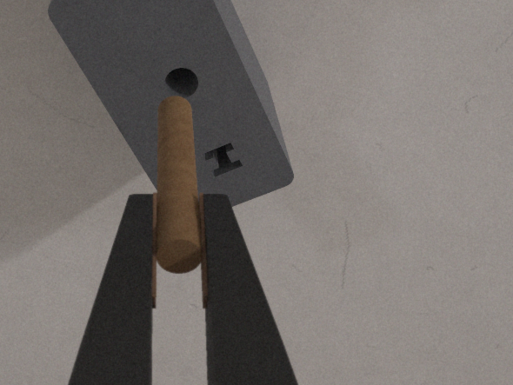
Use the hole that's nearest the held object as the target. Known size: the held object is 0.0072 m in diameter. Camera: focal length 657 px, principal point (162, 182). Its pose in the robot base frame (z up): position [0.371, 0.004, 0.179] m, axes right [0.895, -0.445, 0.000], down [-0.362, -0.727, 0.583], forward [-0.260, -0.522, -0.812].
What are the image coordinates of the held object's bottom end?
(174, 110)
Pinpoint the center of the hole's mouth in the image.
(181, 83)
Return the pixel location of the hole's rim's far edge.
(182, 98)
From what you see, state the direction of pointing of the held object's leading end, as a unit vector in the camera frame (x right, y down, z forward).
[0.00, -0.58, 0.81]
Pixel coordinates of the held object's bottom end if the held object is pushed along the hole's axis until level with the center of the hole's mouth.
(174, 92)
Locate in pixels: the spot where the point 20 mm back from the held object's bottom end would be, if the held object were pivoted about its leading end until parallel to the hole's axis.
(176, 163)
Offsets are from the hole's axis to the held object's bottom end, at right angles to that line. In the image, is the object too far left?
Yes
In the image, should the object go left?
No
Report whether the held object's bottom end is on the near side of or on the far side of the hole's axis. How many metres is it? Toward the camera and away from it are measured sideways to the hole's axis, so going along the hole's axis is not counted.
0.0022 m to the far side
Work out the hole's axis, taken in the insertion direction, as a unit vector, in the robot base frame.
[0.00, 0.00, -1.00]
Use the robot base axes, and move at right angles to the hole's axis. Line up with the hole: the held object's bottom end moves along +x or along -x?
+x
